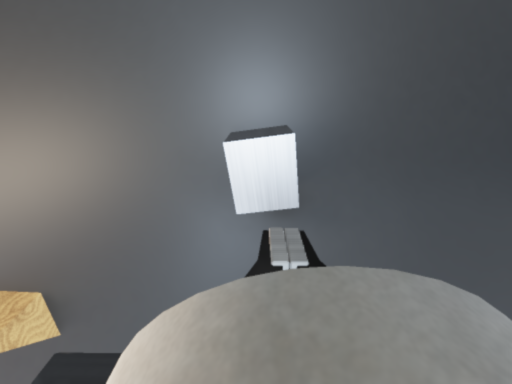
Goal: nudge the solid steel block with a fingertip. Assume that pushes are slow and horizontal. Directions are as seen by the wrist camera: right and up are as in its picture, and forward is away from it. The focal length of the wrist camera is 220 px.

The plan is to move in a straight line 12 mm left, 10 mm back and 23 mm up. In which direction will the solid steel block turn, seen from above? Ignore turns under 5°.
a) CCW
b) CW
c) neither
b
